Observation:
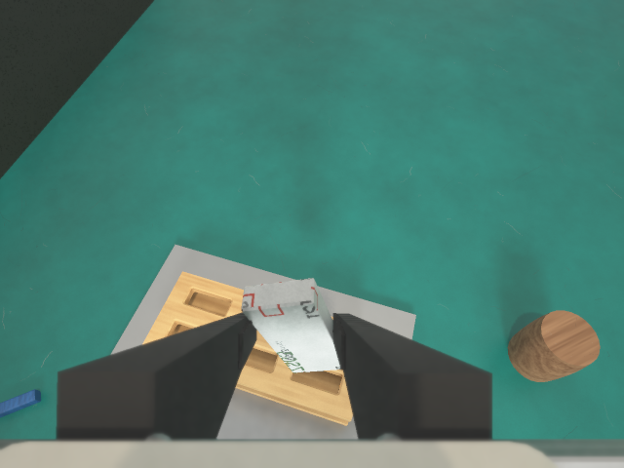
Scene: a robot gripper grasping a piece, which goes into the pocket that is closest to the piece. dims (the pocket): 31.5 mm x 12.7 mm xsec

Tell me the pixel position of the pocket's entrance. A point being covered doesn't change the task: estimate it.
(317, 376)
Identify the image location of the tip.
(319, 360)
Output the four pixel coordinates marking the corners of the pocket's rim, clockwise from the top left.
(296, 359), (343, 374), (338, 394), (290, 378)
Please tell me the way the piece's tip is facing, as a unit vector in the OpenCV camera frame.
[0.24, 0.61, 0.76]
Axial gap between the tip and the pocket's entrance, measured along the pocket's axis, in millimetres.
Can't tell exactly when looking along the axis: roughly 20 to 47 mm. A side view would settle it.
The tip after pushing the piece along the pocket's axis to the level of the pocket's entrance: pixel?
(317, 376)
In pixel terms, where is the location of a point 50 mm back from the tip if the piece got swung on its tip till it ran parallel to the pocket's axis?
(323, 332)
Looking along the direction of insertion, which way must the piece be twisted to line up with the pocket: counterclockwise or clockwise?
clockwise
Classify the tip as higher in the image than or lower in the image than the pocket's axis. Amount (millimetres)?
0.0 mm
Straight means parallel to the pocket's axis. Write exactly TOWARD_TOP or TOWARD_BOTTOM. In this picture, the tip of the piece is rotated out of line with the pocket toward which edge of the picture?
TOWARD_BOTTOM
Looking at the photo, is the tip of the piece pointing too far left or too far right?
It's pointing too far right.
